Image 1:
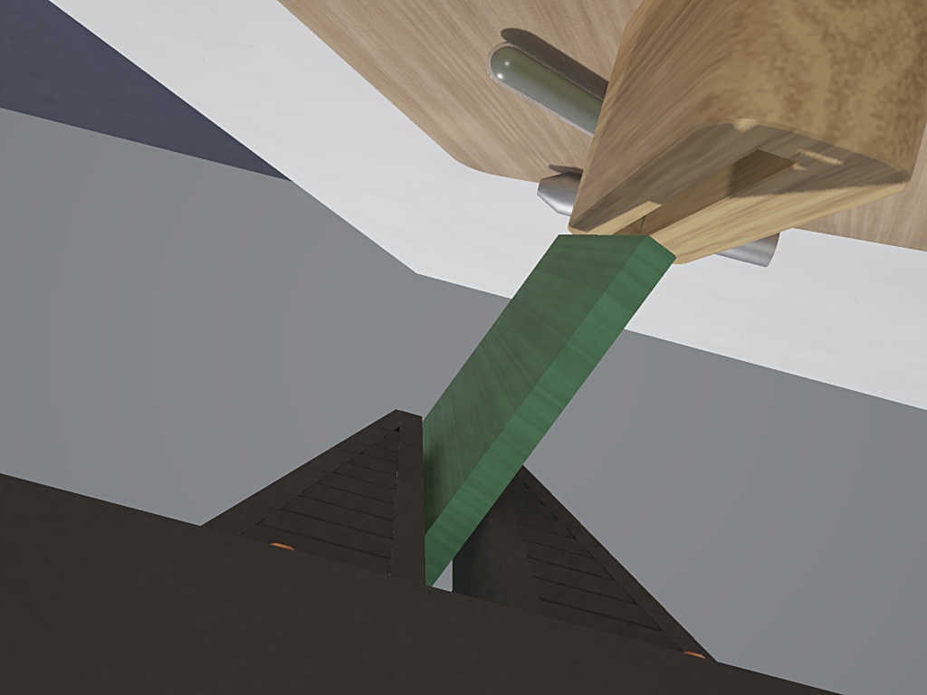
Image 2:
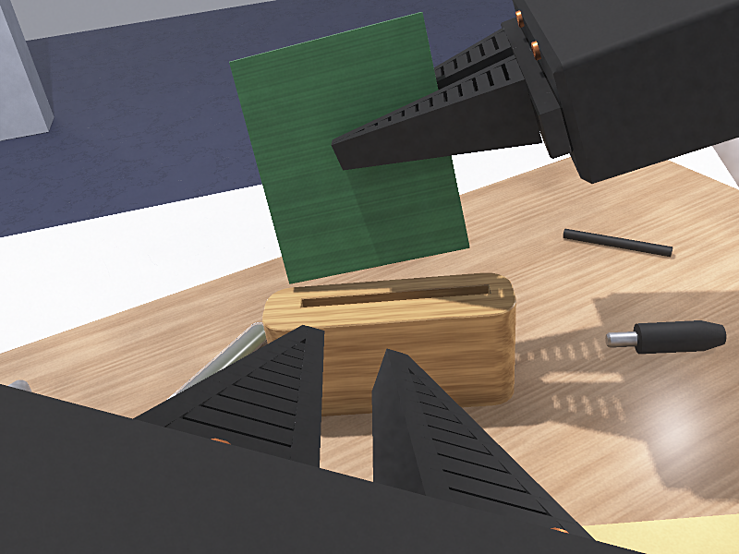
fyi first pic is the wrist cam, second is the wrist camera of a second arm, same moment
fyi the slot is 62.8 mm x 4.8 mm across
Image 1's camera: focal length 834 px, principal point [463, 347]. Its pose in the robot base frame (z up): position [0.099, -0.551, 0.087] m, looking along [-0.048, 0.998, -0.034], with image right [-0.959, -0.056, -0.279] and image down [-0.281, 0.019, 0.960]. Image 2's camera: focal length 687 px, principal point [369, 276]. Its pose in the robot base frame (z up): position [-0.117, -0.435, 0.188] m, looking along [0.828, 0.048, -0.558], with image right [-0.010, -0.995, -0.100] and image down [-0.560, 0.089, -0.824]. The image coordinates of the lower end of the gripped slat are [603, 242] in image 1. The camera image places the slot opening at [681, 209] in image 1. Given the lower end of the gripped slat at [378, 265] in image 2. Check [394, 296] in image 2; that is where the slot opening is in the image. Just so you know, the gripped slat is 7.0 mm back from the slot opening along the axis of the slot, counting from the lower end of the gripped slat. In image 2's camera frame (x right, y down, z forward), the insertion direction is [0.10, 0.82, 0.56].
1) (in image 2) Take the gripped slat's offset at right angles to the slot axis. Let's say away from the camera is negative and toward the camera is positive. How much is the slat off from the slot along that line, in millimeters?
-8.9 mm

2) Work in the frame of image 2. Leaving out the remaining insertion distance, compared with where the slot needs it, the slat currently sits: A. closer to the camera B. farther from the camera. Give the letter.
B

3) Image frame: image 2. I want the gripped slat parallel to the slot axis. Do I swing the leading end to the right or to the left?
Left

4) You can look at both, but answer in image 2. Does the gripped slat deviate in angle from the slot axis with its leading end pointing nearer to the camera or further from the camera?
Nearer

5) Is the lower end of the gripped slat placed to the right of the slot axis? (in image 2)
No

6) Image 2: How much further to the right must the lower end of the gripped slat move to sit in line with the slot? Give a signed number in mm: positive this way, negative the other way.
+4.2

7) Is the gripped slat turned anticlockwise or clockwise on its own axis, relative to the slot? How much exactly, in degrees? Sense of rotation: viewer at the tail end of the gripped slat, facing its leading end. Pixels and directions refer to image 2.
2° clockwise

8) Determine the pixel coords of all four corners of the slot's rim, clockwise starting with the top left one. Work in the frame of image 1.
[611, 235], [759, 150], [799, 163], [636, 243]

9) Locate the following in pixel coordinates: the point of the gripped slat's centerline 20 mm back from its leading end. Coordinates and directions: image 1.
[525, 349]

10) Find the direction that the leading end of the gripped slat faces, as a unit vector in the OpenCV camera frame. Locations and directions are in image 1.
[0.59, -0.81, -0.08]

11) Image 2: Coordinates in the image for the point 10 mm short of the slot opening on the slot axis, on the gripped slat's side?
[391, 271]

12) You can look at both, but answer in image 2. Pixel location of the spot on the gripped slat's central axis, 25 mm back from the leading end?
[361, 193]

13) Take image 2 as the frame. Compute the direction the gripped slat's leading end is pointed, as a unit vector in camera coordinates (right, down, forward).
[0.23, 0.94, 0.24]

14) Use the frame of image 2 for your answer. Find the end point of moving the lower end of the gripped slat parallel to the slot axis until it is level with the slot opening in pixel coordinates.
[380, 282]

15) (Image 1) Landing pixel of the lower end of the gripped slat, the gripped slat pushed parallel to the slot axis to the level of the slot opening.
[616, 197]
